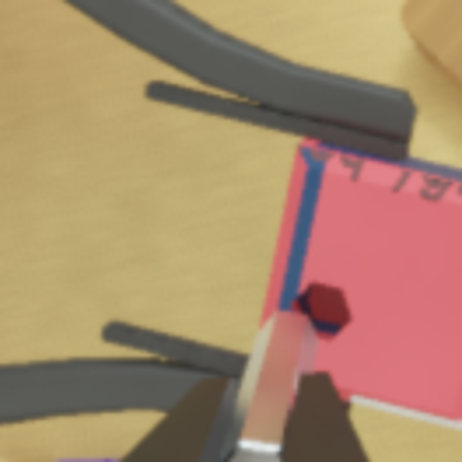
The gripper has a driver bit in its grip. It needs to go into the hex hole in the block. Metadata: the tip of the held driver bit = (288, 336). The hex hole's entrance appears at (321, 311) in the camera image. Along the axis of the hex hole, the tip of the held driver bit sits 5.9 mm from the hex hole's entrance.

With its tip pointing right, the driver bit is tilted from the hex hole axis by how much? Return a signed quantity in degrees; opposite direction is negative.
-8
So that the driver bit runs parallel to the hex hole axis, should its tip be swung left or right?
Right
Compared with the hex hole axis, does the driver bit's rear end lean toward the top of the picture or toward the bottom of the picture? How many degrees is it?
2° down
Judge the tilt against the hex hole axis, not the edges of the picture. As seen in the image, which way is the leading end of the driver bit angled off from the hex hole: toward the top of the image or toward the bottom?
top
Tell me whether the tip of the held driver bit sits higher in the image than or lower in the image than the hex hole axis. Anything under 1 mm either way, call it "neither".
Lower
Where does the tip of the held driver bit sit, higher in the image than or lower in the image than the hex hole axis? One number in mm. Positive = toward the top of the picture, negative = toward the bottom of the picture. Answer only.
-2
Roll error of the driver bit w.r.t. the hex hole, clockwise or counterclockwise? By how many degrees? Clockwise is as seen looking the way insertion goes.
3° counterclockwise
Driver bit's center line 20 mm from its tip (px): (278, 380)
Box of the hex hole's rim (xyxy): [291, 282, 351, 340]
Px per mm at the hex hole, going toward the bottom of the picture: 7.2
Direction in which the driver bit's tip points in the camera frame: [-0.03, -0.26, 0.97]
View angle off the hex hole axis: 17°
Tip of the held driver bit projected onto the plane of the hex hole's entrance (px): (297, 327)
